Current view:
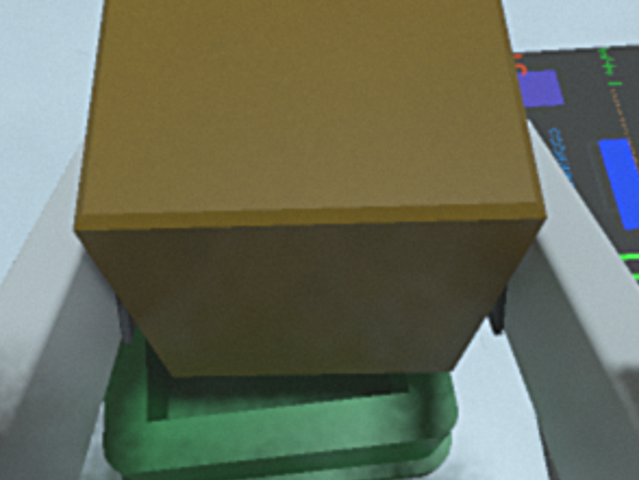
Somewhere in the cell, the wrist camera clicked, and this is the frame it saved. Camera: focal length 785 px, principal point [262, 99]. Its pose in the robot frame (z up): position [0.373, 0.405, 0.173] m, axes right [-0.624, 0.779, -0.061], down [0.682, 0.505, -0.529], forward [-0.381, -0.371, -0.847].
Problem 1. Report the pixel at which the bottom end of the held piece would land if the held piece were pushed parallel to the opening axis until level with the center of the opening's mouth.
[308, 275]
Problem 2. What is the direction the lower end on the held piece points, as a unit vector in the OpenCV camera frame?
[0.06, 0.53, 0.85]
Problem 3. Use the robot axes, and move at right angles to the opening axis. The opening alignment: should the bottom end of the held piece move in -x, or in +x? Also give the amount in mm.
+x, 5 mm
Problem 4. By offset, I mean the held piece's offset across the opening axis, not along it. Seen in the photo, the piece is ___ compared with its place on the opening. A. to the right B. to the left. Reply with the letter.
A
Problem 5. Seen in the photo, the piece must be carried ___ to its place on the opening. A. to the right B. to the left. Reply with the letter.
B
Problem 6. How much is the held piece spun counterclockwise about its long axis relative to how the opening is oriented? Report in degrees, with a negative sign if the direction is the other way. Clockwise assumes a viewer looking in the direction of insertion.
-5
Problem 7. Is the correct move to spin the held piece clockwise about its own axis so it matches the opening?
no
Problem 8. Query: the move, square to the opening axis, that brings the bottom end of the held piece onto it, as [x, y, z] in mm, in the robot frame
[4.6, -4.7, 0.0]
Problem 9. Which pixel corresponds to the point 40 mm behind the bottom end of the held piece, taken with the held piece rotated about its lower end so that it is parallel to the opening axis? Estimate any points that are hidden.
[301, 87]
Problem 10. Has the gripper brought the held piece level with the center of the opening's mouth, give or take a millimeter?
no
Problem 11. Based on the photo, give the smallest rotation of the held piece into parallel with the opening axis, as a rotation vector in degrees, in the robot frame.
[0, 0, 0]
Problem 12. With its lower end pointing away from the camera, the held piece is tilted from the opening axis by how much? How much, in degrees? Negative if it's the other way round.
0
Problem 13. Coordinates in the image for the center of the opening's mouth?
[265, 280]
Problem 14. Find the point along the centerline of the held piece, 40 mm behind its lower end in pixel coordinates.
[301, 87]
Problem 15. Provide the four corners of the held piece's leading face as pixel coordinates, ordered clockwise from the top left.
[192, 142], [415, 135], [444, 366], [181, 370]
